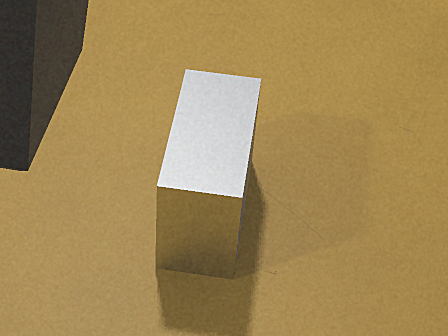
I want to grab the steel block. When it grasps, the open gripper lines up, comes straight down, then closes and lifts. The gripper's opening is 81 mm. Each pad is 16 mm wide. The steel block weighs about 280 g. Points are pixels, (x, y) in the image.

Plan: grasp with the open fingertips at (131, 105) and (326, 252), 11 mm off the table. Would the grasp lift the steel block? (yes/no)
yes
